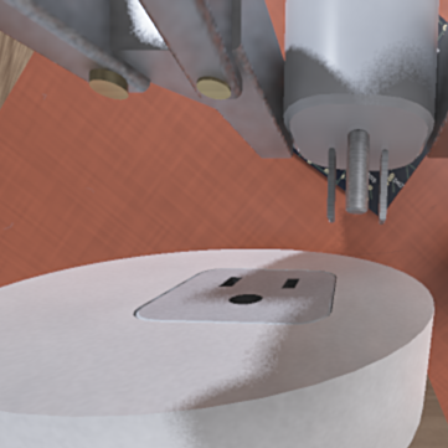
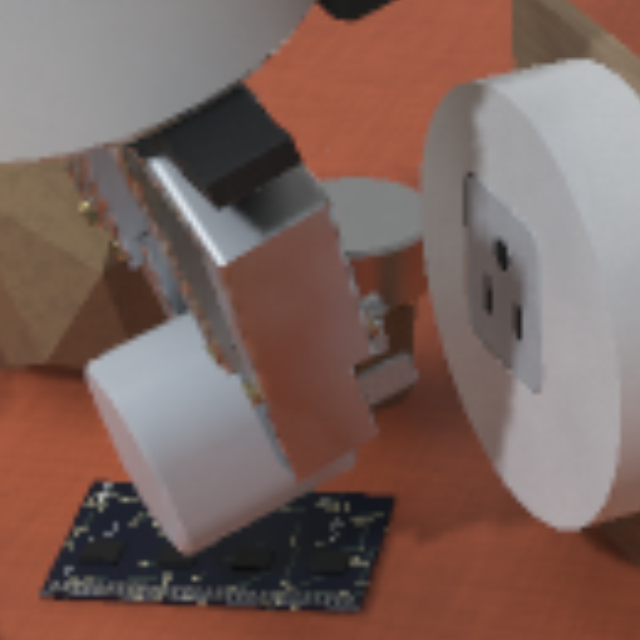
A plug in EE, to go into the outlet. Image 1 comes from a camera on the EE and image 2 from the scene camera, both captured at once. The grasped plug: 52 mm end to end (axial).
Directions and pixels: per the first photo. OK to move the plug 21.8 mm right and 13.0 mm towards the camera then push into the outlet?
Not yet. That move goes the wrong way. Swing the plug's tail end 2° left and 16° towards the camera, pivoting on its tip. Shift the plug 21.8 mm left and 13.0 mm towards the camera. Then guide it straight in.
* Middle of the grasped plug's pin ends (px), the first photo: (356, 217)
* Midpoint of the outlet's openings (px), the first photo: (254, 289)
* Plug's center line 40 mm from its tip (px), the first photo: (361, 40)
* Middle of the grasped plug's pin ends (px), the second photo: (390, 327)
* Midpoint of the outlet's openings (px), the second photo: (502, 283)
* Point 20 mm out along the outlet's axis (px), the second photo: (399, 308)
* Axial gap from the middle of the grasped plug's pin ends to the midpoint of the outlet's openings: 13.4 mm
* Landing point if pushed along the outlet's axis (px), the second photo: (457, 311)
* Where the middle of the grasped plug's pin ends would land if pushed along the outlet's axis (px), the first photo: (354, 273)

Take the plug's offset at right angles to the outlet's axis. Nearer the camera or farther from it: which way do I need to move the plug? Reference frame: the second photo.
Nearer the camera.

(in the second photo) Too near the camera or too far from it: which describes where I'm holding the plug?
Too far from it.

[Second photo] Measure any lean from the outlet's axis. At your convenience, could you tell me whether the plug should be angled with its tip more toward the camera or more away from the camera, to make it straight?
Away
